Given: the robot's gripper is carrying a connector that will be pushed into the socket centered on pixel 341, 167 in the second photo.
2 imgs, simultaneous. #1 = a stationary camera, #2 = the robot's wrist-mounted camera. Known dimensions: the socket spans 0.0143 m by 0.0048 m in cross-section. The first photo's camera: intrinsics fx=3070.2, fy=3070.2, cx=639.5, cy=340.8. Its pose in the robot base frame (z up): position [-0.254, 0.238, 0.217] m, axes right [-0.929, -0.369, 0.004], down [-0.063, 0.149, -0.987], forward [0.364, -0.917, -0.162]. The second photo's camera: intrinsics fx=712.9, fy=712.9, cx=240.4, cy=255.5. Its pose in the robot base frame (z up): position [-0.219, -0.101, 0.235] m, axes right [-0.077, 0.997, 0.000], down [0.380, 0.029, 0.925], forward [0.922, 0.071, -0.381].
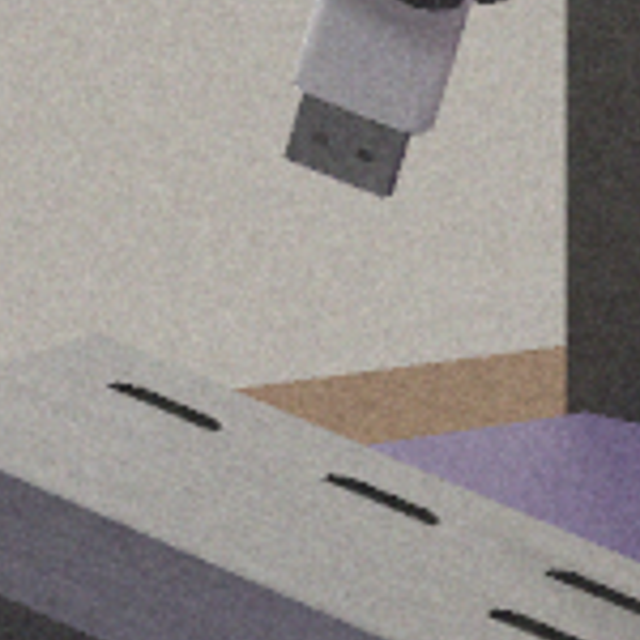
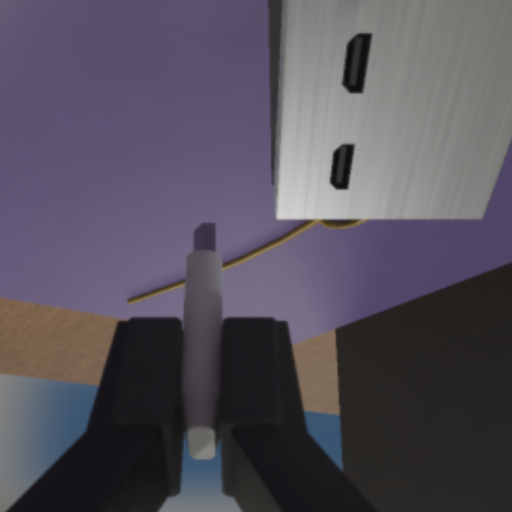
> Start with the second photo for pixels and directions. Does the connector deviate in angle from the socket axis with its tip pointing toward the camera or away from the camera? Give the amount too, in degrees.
0.2 degrees toward
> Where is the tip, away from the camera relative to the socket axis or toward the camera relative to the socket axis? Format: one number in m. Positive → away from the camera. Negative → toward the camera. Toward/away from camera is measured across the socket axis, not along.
-0.0029
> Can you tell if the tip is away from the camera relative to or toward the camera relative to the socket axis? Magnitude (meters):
0.0029 m toward
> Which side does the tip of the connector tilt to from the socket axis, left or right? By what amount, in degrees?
0.9 degrees left
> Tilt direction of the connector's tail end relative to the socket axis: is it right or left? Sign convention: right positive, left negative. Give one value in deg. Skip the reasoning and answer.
0.9
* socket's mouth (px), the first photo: x=168, y=405
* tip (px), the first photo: x=340, y=176
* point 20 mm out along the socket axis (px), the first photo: x=216, y=245
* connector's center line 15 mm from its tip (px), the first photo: x=375, y=62
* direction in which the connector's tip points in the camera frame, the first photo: [-0.31, 0.92, 0.26]
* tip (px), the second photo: x=205, y=245
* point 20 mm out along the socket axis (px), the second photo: x=350, y=229
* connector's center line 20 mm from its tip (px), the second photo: x=204, y=322
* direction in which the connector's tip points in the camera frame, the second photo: [-0.02, -0.75, 0.66]
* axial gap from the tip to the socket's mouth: 0.0252 m
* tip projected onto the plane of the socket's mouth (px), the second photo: x=209, y=165
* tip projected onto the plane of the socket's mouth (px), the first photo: x=282, y=364
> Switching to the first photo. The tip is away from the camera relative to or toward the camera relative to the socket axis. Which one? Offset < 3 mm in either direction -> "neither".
away
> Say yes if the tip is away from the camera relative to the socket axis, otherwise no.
yes
